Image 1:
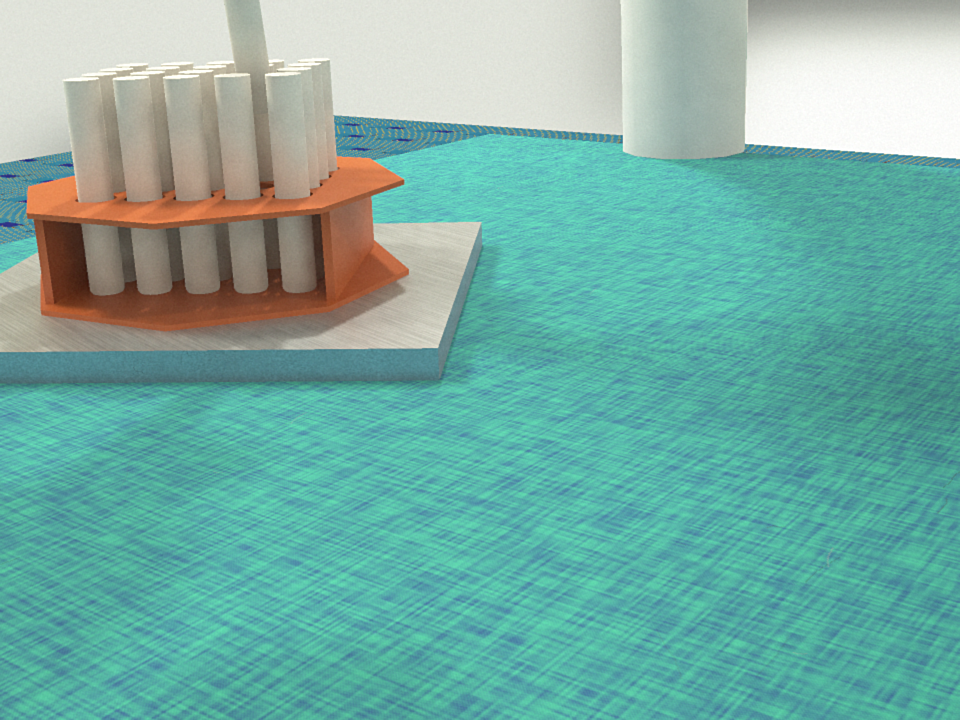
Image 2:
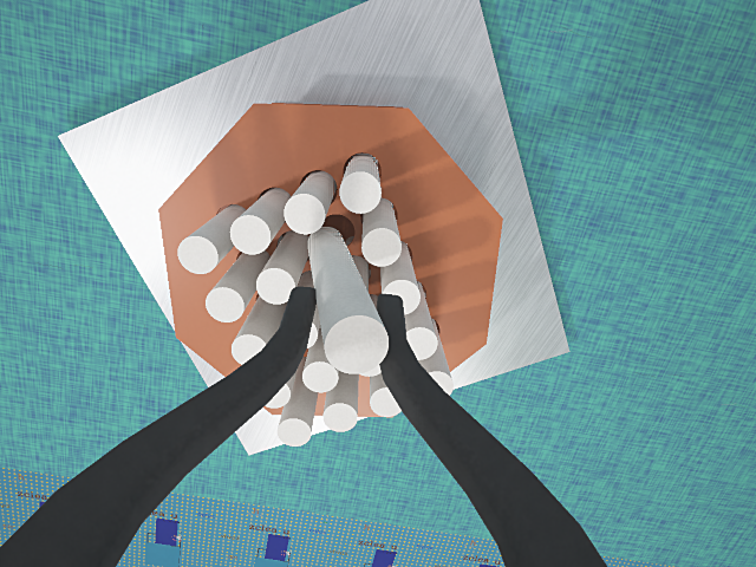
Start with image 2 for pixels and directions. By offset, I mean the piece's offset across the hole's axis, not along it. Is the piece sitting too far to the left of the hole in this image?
Yes
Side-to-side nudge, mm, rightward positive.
1.7 mm
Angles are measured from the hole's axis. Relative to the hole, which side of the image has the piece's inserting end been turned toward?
Left
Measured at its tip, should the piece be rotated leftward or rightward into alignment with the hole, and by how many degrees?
Rightward, 9°
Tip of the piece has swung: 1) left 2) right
1
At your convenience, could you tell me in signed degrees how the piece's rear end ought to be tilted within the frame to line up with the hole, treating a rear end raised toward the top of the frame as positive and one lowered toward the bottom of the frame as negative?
-2°
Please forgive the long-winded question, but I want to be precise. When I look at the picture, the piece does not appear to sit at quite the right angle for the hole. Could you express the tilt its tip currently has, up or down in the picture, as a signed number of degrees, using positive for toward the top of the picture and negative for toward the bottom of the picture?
-2°
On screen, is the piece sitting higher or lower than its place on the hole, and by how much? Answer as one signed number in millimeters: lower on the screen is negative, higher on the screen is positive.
+3.2 mm
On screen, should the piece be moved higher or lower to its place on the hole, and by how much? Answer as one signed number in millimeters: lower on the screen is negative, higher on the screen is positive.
-3.2 mm
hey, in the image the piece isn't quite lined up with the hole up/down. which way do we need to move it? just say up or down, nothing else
down
